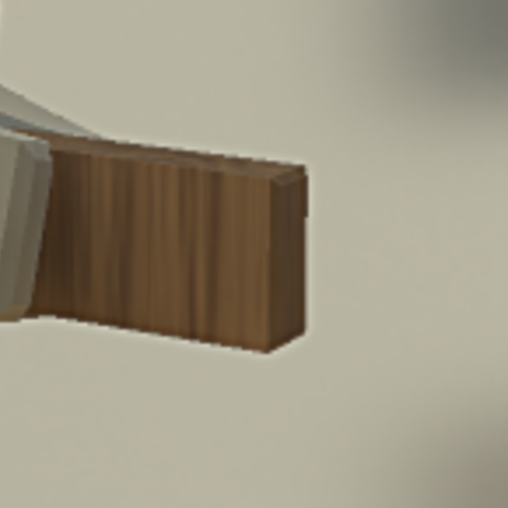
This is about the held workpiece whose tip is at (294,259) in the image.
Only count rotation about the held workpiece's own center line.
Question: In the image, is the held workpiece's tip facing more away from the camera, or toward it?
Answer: Toward
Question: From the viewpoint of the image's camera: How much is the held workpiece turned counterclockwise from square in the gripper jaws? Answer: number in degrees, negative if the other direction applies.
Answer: 14.7
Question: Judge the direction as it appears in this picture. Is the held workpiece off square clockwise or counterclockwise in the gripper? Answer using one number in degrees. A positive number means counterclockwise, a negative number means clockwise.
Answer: 14.7
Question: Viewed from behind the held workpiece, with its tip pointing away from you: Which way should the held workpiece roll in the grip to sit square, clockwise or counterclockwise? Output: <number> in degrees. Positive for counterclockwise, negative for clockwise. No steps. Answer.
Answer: 14.7
